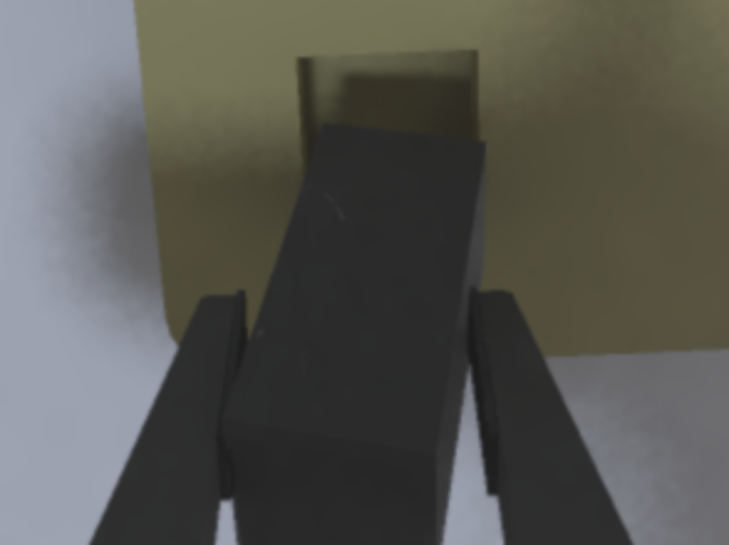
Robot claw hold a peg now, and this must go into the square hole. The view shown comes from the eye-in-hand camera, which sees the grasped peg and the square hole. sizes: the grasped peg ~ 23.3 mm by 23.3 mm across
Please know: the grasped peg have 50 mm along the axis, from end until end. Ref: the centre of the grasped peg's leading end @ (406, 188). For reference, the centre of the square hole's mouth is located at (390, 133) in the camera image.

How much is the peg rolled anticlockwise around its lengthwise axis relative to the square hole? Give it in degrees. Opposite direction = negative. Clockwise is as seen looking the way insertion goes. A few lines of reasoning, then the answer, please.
Across its leading end, its midline runs from (335, 179) to (478, 198)
Matched to the square hole, that would run from (335, 181) to (478, 196)
So it's rolled about 2° clockwise
=> -2

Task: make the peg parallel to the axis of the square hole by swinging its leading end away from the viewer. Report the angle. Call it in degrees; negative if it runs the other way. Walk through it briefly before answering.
Leading end at (406, 188)
50 mm back along its center line: (329, 514)
If it were straight, that would be at (428, 460)
The difference has a component of 61.5 px away from the viewer
At about 7.48 px/mm, that's 61.5 / 7.48 = 8.2 mm
Its rear end leans asin(8.2 / 50) = 9° that way, so its leading end points toward the viewer
=> 9

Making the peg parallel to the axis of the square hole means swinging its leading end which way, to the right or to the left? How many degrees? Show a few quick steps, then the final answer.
Leading end at (406, 188)
50 mm back along its center line: (329, 514)
If it were straight, that would be at (428, 460)
The difference has a component of 103.5 px to the left
At about 9.26 px/mm, that's 103.5 / 9.26 = 11.2 mm
Its rear end leans asin(11.2 / 50) = 13° that way, so its leading end points to the right
=> 13° left

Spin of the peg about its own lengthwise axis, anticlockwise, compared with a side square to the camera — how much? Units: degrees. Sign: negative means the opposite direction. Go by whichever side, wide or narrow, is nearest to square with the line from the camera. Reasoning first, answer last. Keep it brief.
Across its leading end, its midline runs from (335, 179) to (478, 198)
Square to the camera, that would run from (336, 170) to (476, 207)
So it's rolled about 10° anticlockwise
=> 10

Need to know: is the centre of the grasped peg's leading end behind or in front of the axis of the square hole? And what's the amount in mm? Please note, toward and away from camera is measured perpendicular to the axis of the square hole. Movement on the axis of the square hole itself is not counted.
6.6 mm behind
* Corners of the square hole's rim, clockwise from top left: (295, 57), (478, 49), (480, 207), (305, 215)
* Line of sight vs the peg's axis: 45°
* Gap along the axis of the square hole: 4.3 mm
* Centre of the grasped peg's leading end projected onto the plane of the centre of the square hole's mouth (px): (404, 172)
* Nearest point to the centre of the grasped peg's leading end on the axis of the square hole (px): (391, 149)
